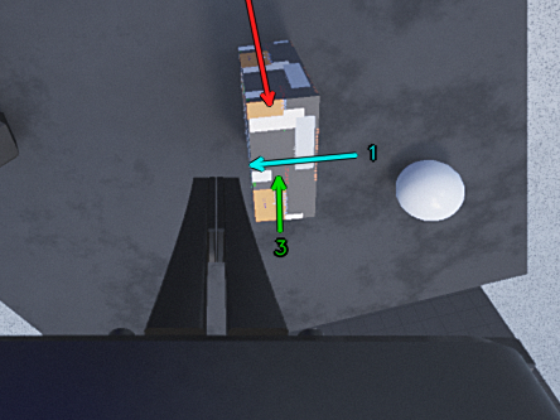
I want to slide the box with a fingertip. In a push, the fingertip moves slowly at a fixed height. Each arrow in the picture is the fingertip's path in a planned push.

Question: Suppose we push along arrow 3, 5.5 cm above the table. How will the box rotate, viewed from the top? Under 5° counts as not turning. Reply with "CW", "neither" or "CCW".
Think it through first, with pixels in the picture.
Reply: The push goes from (280, 230) to (278, 178).
In the picture, it goes mostly up.
The center of mass is at (274, 126). Projected to the push's height, it's at (276, 136).
The push's line passes through the center of mass.
Pushing up, through the center of mass, slides it with almost no turn.
Answer: neither
